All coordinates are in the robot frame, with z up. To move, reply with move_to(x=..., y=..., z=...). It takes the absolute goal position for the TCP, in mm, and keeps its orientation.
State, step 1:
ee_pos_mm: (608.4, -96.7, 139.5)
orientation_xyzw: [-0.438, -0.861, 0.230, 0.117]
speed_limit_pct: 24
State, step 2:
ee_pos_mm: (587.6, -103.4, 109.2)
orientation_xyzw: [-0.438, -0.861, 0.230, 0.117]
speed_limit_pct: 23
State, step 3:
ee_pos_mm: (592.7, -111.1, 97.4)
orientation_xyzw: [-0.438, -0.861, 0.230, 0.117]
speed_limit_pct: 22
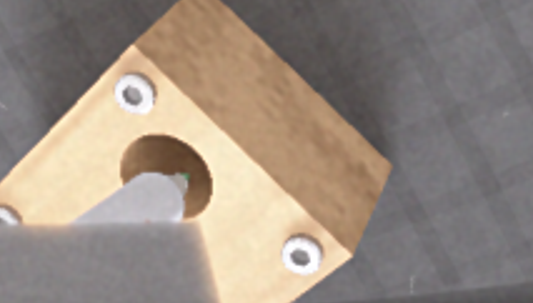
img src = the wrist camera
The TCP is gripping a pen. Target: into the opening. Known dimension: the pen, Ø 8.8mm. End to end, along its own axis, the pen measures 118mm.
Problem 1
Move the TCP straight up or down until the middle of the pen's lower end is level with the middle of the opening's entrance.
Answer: move_to(x=592.7, y=-111.1, z=88.5)
